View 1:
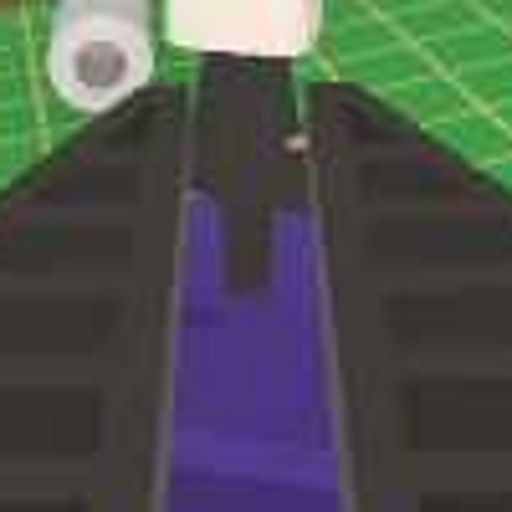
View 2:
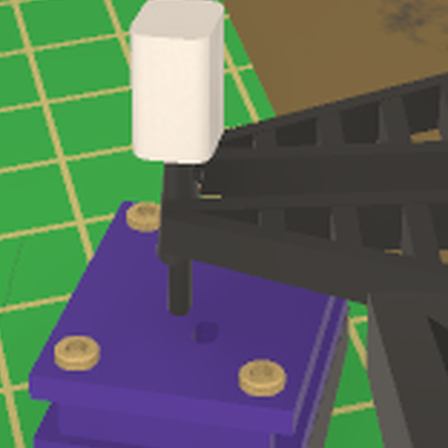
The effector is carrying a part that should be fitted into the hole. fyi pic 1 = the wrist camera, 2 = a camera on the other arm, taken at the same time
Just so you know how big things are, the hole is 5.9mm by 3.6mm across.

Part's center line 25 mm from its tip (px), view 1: x=245, y=58
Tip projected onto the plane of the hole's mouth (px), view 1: x=247, y=295
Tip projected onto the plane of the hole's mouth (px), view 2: x=181, y=313

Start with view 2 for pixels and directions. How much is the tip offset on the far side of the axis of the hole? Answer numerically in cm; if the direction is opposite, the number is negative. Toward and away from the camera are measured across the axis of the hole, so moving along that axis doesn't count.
0.5

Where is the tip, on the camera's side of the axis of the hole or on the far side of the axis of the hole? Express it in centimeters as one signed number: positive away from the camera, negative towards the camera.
0.5
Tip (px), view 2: x=180, y=306
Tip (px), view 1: x=247, y=285

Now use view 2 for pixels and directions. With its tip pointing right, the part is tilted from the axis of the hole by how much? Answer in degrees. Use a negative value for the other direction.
0
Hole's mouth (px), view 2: x=205, y=332

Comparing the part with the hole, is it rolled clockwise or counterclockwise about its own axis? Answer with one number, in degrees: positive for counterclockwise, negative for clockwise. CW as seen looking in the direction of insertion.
0

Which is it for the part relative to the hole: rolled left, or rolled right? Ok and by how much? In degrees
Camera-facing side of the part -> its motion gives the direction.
0°
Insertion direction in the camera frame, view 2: [0.01, 0.87, 0.49]
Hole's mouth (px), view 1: x=196, y=316
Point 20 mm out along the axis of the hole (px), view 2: x=205, y=214

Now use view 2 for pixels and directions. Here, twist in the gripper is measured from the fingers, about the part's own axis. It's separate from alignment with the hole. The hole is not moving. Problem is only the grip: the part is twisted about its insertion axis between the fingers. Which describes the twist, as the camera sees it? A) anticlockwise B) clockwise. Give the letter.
B

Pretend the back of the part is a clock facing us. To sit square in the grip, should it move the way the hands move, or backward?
It should move backward, 14°.
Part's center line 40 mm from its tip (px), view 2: x=178, y=61

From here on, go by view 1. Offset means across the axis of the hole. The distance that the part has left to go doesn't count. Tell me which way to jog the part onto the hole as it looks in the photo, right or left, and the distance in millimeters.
Left, 5 millimeters
